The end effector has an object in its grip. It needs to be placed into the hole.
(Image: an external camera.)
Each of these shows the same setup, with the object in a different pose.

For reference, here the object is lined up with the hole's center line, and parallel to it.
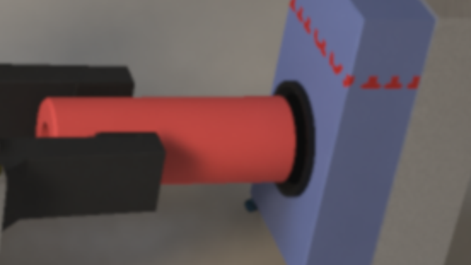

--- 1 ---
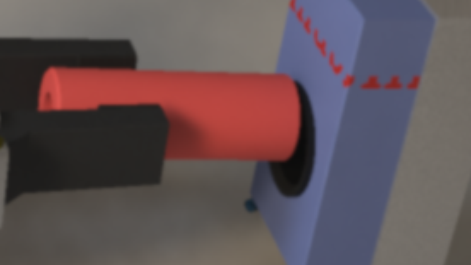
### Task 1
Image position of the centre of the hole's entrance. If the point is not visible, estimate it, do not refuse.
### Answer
(286, 138)
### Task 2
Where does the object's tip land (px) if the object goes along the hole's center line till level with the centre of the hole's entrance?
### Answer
(291, 117)
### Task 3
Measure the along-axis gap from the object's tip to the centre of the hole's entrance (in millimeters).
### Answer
2.8 mm
